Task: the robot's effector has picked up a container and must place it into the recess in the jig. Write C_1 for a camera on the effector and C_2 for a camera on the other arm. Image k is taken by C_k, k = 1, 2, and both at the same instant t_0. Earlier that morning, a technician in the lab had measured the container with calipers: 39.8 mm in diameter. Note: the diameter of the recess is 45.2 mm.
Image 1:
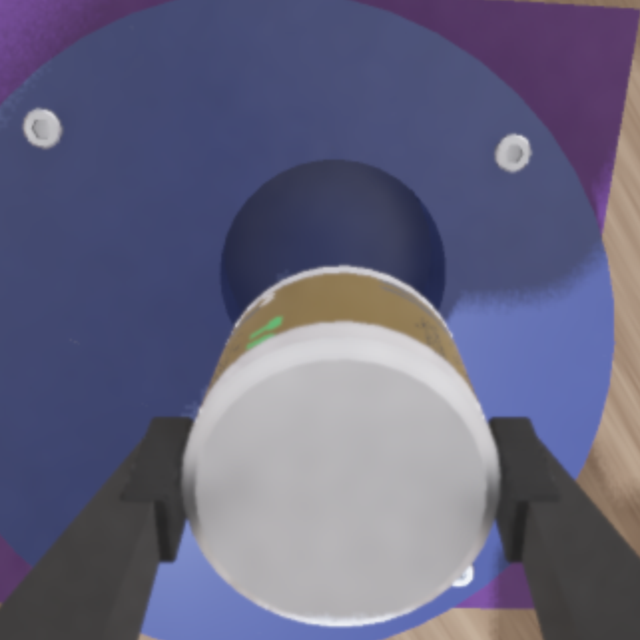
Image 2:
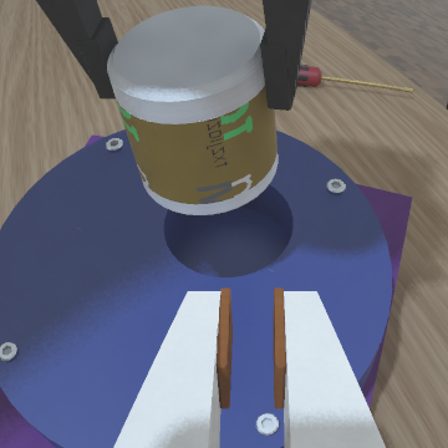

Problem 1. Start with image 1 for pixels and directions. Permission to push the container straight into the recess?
No. Swing the container's rear end 4 degrees right, pivoting on its leading end. Shift the container 9 mm toward the top of the picture. Then guide it straight in.
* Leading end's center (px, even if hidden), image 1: (340, 383)
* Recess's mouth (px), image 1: (333, 278)
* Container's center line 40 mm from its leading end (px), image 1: (340, 484)
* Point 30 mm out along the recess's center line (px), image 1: (344, 318)
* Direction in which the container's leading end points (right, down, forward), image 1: [0.00, -0.41, 0.91]
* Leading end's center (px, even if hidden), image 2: (210, 167)
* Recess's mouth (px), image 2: (228, 222)
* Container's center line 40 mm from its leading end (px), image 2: (188, 57)
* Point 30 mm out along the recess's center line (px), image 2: (222, 164)
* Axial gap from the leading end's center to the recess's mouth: 38 mm
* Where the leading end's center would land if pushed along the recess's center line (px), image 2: (218, 242)
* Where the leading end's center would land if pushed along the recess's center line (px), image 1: (328, 321)
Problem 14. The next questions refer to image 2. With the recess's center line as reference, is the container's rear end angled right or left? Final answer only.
Left
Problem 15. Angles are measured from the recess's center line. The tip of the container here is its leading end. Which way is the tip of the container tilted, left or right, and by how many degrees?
Right, 3 degrees
